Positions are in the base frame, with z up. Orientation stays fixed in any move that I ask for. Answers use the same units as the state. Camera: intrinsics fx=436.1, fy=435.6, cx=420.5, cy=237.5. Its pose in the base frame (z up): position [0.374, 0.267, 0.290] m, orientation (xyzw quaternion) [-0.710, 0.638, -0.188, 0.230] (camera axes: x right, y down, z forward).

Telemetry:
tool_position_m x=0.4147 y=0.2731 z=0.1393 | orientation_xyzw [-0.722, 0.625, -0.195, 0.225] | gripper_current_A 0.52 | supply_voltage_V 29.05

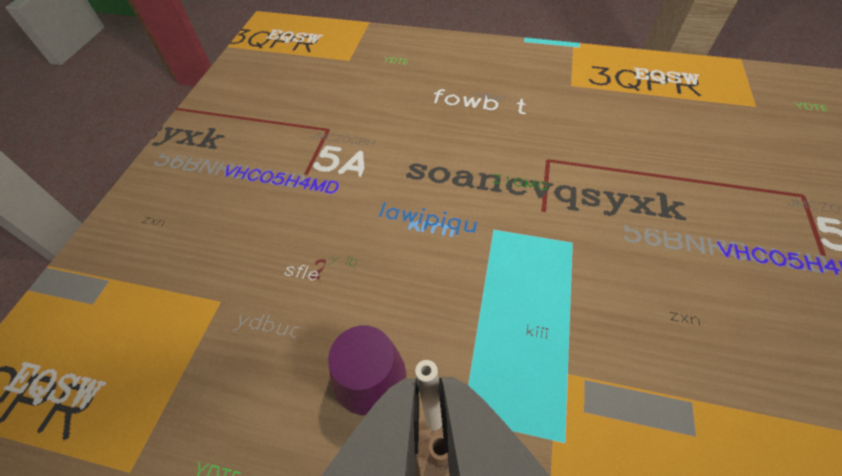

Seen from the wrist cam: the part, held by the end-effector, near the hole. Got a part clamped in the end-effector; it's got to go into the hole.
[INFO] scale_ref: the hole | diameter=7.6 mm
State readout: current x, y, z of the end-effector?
x=0.4147 y=0.2731 z=0.1393
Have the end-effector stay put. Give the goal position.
x=0.4147 y=0.2731 z=0.1393
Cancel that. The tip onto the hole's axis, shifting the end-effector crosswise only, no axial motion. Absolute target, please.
x=0.4112 y=0.2699 z=0.1393
